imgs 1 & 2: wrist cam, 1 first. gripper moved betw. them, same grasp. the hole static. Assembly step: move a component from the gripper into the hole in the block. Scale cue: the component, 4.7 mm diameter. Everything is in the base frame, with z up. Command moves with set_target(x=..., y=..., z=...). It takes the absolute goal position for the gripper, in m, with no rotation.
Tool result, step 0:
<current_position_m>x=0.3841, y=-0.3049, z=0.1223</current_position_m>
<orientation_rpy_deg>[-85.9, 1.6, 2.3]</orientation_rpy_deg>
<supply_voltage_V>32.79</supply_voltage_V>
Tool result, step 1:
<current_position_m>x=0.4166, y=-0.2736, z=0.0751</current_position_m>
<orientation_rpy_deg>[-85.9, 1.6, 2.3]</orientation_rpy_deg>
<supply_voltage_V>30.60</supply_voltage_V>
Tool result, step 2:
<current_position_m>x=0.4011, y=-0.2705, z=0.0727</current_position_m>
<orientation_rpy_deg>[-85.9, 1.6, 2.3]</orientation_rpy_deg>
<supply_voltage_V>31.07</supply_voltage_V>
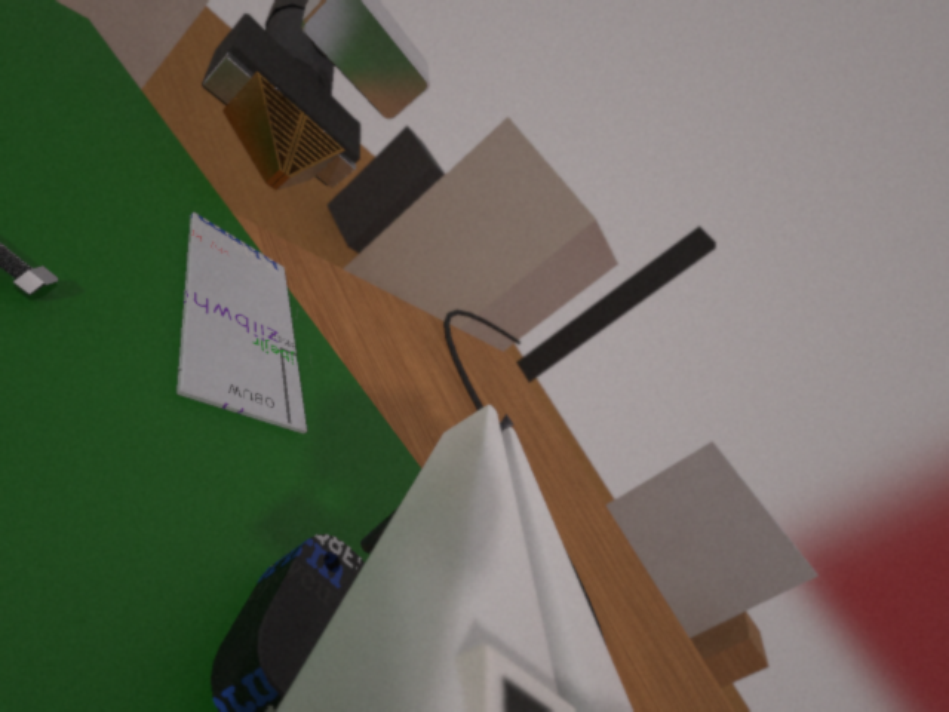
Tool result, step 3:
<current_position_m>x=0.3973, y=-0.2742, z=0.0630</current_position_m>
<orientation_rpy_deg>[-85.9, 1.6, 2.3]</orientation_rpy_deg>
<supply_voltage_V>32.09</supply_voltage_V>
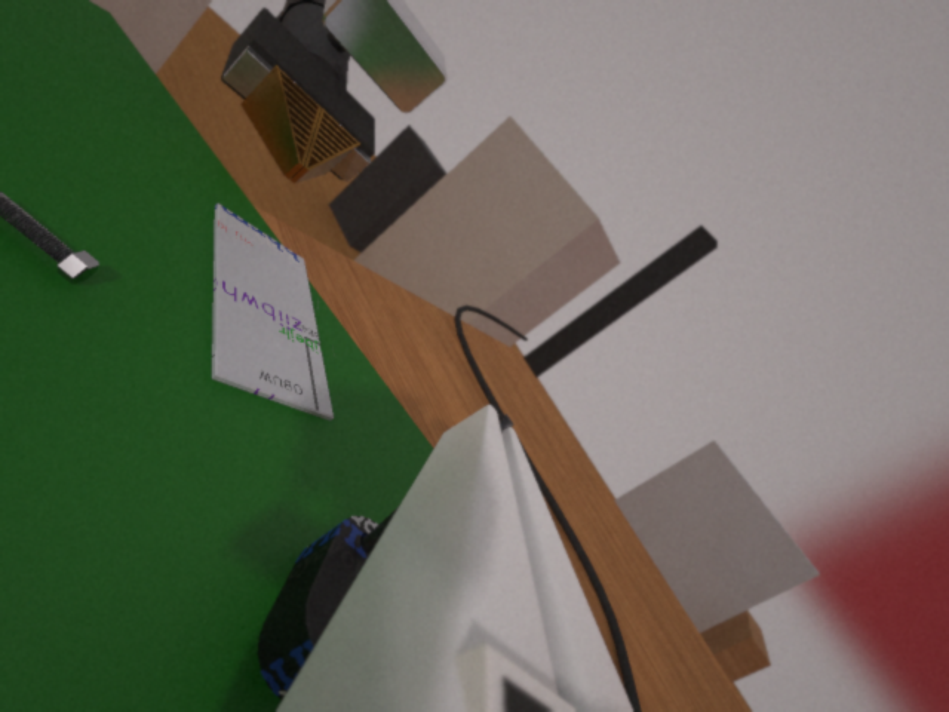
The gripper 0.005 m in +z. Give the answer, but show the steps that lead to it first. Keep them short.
Now at x=0.3973, y=-0.2742, z=0.0630
Move by x=0.0000, y=0.0000, z=0.0050
x: 0.3973 + 0.0000 = 0.3973
y: -0.2742 + 0.0000 = -0.2742
z: 0.0630 + 0.0050 = 0.0680
Answer: set_target(x=0.3973, y=-0.2742, z=0.0680)
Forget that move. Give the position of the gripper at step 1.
x=0.4166, y=-0.2736, z=0.0751
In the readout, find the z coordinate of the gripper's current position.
0.0630
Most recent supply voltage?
32.09 V
